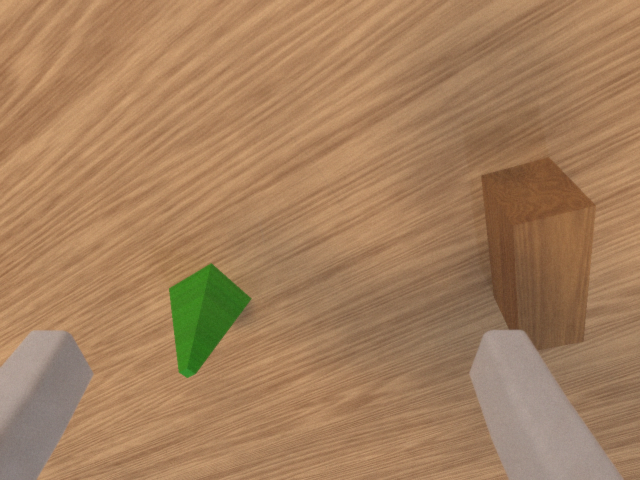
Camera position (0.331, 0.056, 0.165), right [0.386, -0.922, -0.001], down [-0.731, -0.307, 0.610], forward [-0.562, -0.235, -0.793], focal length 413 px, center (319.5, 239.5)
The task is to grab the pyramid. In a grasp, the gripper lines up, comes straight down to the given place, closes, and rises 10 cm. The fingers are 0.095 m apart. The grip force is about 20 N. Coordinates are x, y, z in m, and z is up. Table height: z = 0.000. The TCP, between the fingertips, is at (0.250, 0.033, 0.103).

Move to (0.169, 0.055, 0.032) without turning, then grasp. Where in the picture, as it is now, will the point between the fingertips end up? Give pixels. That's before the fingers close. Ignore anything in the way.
(191, 319)

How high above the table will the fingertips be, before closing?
0.032 m

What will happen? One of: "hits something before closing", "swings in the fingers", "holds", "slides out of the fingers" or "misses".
slides out of the fingers
